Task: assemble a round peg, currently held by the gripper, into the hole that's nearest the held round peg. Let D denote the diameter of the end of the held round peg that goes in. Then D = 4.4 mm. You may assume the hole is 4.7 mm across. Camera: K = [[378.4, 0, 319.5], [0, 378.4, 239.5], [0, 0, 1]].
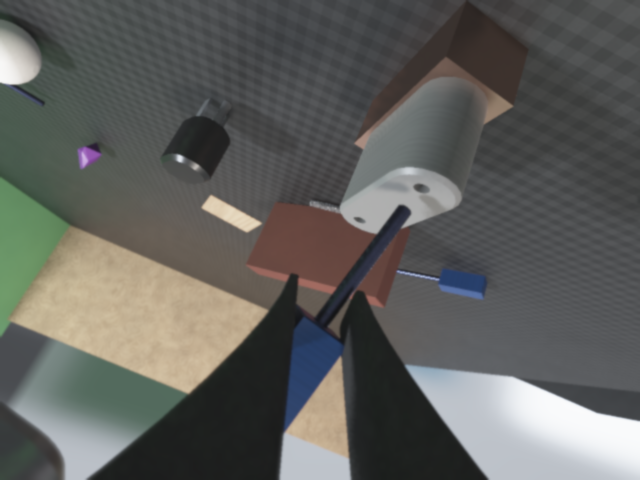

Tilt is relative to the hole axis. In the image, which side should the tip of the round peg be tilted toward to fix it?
Left
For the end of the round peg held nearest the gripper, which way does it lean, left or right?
left
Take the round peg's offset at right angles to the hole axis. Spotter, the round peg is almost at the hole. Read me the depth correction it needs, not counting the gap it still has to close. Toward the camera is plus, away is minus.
+2.3 mm
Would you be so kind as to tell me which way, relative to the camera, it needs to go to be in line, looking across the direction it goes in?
Toward the camera
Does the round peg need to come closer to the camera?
Yes.
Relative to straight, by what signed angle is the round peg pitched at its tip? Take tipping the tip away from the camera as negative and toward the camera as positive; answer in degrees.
+9°
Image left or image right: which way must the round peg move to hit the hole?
Image right
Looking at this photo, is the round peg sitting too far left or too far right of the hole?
It's sitting too far left.
